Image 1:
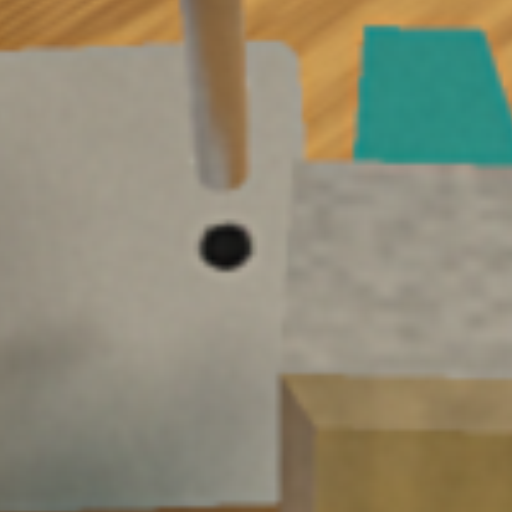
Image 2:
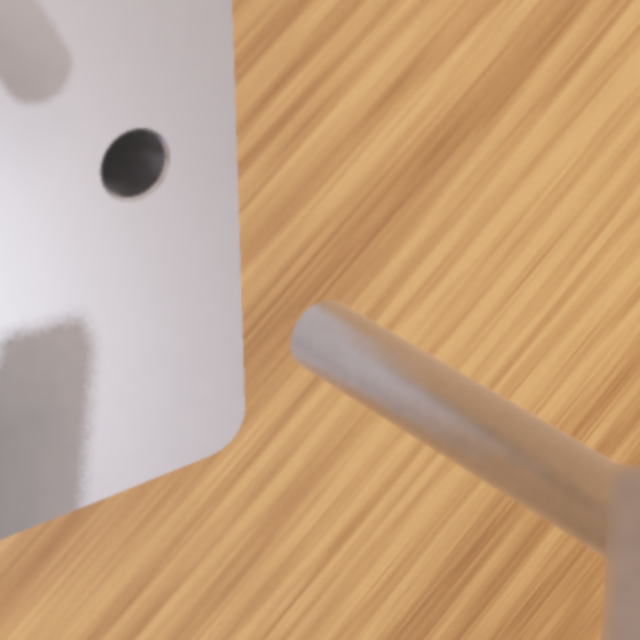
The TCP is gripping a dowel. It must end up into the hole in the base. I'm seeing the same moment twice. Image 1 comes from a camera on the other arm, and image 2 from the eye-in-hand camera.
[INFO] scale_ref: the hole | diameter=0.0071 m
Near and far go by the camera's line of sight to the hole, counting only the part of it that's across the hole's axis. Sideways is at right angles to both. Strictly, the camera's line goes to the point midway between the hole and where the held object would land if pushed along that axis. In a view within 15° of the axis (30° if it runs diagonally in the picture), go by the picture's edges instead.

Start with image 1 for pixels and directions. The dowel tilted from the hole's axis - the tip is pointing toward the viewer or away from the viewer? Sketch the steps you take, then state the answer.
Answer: Tip at (222, 168)
30 mm back along its center line: (212, 12)
If it were straight, that would be at (214, 24)
The difference has a component of 11.9 px away from the viewer
At about 7.74 px/mm, that's 11.9 / 7.74 = 1.5 mm
Its back end leans asin(1.5 / 30) = 3° that way, so its tip points toward the viewer
Answer: toward
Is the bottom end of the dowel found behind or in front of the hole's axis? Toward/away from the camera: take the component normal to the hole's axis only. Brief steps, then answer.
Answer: Image 1: tip at (222, 168), hole at (225, 245)
Image 2: tip at (322, 334), hole at (135, 165)
Let g be the gap along the axis, d the offset away from image 1's camera, and s the offset to the right in image 1
s ≈ 0.1 mm
In image 1 it looks 9.3 mm out along the axis: 0.47 g + 0.88 d = 9.3
In image 2 it looks 21.4 mm out along the axis: 0.62 g - 0.54 d + 0.56 s = 21.4
Solving: g = 29.8 mm, d = -5.3 mm
Answer: in front
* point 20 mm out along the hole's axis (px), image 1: (221, 171)
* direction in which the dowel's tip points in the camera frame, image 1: [-0.02, 0.59, 0.81]
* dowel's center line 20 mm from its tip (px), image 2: (466, 422)
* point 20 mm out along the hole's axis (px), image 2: (255, 242)
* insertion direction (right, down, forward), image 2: [-0.71, -0.42, 0.56]
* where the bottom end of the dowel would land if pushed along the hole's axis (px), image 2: (140, 212)
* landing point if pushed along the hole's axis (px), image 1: (228, 279)
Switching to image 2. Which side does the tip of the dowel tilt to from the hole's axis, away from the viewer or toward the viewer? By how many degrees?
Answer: 2 degrees away
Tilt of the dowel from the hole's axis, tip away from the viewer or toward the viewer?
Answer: away
